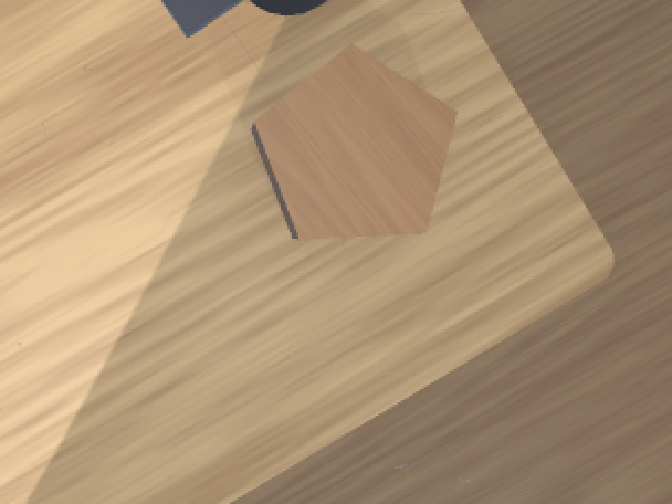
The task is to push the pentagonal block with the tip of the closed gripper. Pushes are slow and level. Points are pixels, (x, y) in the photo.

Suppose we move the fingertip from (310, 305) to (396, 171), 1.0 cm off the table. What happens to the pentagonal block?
It slides, and turns counterclockwise by about 30° (seen from above).

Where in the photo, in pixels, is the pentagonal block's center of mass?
(351, 152)
